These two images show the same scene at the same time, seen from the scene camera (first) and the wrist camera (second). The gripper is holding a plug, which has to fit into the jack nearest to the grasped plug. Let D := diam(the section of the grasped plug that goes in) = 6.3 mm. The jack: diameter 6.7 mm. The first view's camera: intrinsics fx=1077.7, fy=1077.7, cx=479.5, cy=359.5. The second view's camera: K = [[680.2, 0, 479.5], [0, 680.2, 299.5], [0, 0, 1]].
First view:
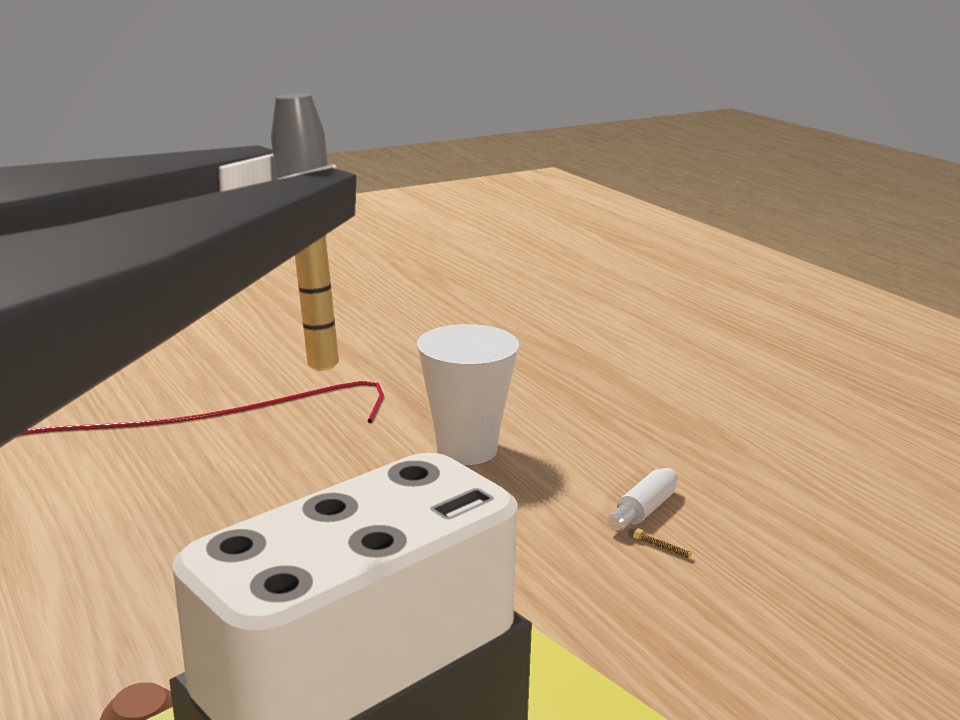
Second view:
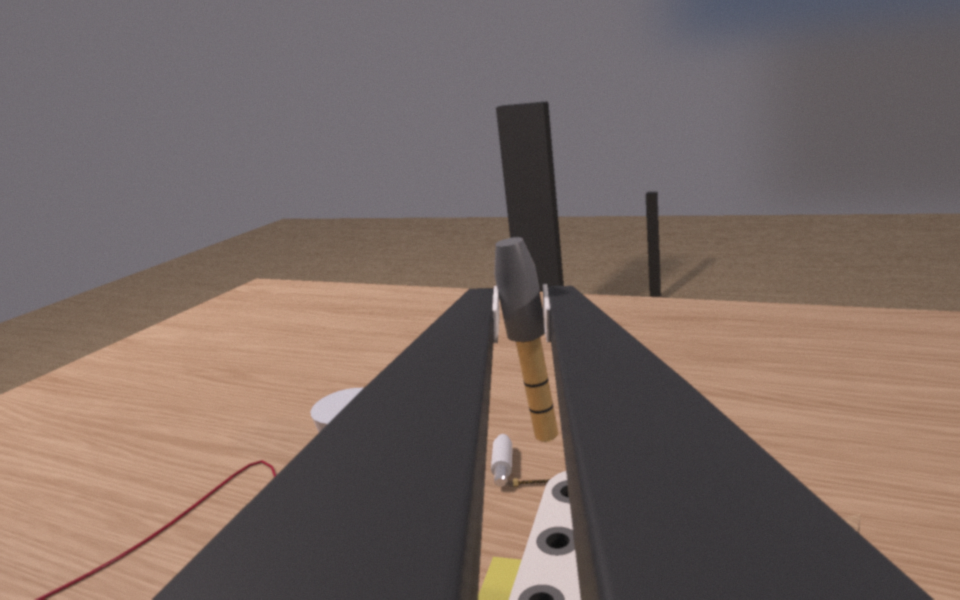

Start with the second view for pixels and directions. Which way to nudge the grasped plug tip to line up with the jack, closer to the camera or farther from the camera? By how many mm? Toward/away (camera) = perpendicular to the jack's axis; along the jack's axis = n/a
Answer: 0.0 mm

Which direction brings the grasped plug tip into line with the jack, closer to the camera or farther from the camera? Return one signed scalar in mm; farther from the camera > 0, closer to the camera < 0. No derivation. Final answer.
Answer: 0.0

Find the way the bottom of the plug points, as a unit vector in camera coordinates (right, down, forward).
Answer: [0.20, 0.92, 0.33]

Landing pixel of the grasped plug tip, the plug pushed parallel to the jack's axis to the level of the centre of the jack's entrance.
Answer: (557, 540)

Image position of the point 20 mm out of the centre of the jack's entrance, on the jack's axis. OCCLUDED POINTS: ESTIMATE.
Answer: (551, 479)

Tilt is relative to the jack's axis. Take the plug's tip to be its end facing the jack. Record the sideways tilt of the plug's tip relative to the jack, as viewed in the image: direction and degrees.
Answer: Right, 5°

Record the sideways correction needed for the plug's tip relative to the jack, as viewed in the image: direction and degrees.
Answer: Left, 5°

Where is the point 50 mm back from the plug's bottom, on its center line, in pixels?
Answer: (511, 256)

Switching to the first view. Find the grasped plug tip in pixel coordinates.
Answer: (323, 366)

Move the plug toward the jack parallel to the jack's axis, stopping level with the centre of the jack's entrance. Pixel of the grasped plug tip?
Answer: (330, 507)

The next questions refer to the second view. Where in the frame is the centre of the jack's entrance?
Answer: (557, 540)

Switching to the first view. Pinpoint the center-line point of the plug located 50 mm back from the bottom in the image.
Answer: (295, 116)

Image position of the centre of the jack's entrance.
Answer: (330, 507)

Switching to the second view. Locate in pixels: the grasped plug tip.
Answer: (547, 437)

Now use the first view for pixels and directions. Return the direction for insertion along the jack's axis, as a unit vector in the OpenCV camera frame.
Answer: [-0.02, 0.92, 0.40]

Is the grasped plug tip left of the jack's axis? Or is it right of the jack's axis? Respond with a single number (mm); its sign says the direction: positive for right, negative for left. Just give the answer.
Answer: 0.0
